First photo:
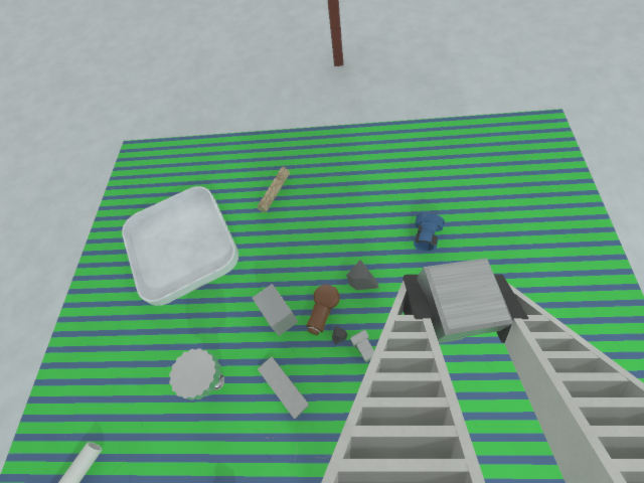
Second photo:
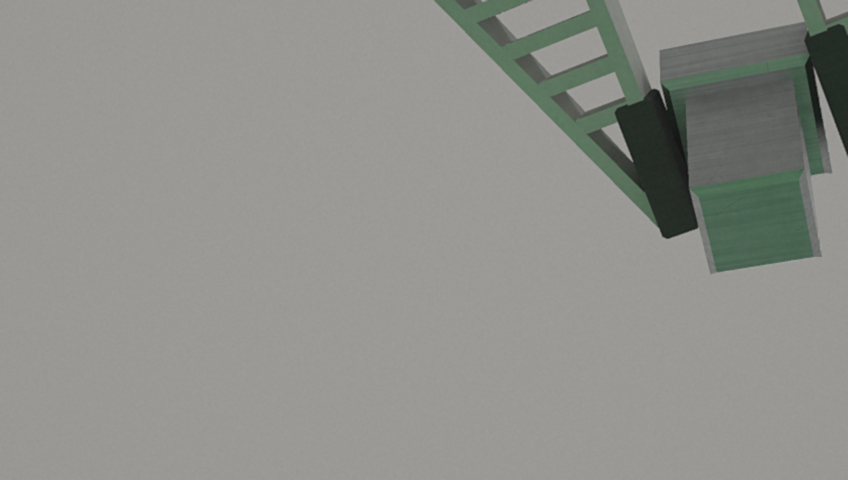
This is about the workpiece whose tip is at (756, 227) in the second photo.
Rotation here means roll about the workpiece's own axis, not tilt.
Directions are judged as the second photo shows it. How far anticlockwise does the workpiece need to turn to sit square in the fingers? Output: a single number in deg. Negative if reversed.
10

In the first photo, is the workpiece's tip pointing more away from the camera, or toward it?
away

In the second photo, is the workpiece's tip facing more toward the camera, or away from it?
toward
